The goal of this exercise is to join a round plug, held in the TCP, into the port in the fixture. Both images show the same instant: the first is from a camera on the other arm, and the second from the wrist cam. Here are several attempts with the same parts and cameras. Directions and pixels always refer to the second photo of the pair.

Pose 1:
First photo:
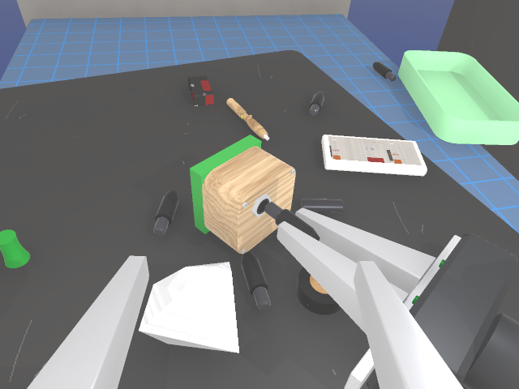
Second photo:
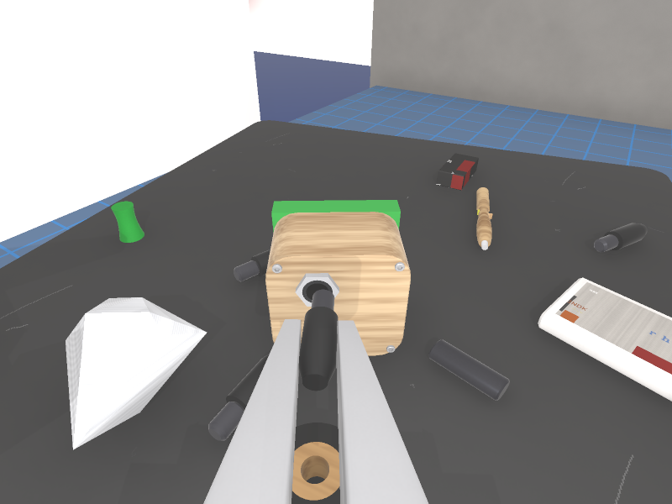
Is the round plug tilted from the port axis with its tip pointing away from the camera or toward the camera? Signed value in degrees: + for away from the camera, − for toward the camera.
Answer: 0
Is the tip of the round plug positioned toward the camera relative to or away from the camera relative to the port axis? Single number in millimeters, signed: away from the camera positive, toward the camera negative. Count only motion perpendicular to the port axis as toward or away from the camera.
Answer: 0.1

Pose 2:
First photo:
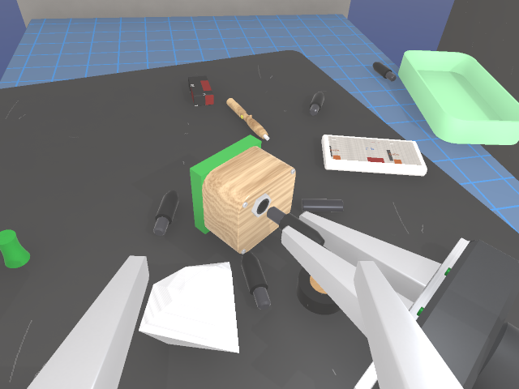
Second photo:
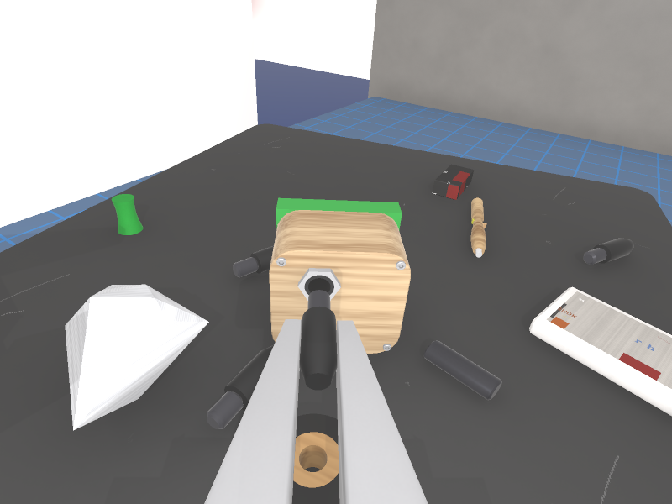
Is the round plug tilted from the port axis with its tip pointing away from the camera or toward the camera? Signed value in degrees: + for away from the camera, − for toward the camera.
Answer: 0
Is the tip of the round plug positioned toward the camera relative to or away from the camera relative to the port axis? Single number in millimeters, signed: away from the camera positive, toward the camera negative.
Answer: 0.0

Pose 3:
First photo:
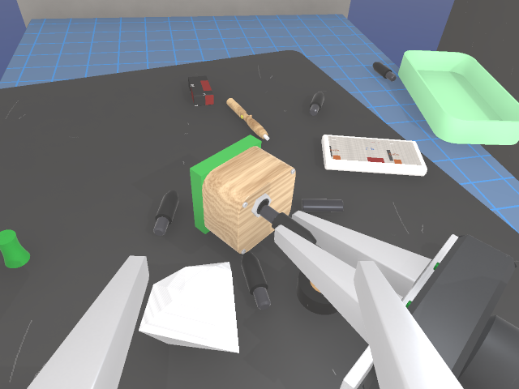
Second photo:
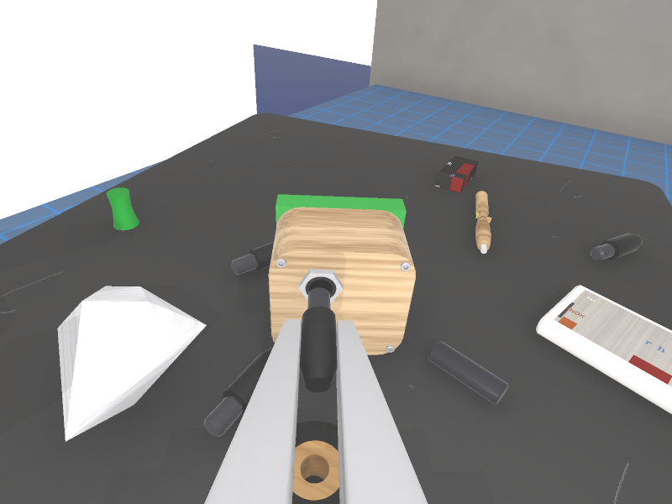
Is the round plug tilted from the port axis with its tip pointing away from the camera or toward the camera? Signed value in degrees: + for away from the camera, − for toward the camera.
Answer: -3
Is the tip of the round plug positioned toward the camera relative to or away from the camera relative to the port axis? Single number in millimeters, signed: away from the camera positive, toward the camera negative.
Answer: 1.9

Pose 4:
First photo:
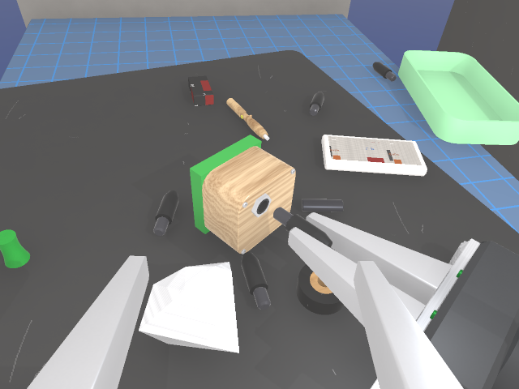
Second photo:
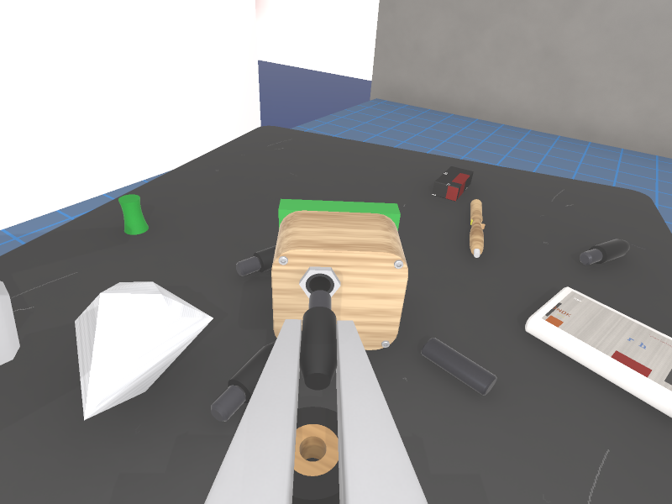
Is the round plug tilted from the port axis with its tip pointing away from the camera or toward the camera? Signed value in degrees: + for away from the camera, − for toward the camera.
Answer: 0
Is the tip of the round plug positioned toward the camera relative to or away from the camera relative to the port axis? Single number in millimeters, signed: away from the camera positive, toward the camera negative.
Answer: -3.1

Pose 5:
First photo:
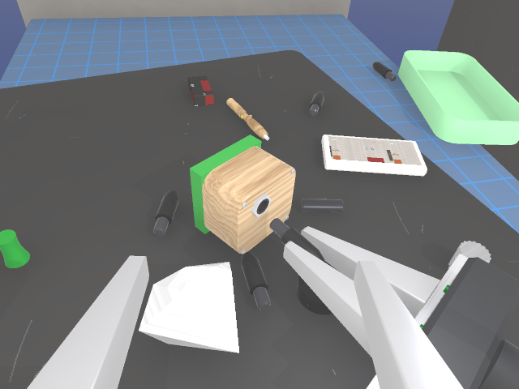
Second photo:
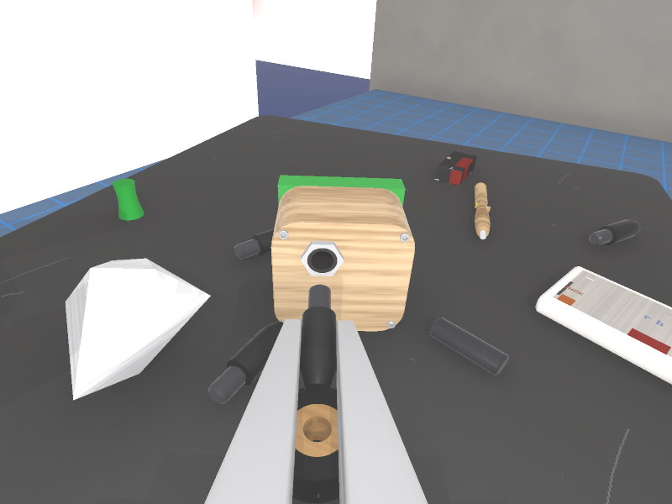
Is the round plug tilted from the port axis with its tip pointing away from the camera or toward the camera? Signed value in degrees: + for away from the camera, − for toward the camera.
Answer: -11
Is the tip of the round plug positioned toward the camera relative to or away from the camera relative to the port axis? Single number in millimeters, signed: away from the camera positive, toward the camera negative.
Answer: 7.0
